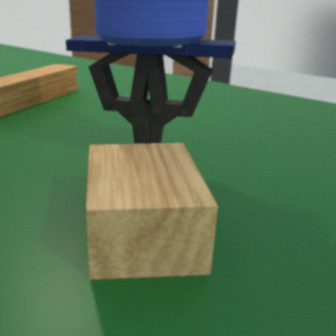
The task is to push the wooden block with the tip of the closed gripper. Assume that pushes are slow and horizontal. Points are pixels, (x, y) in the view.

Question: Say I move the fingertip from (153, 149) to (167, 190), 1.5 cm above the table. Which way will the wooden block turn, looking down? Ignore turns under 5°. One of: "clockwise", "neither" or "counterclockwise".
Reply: clockwise
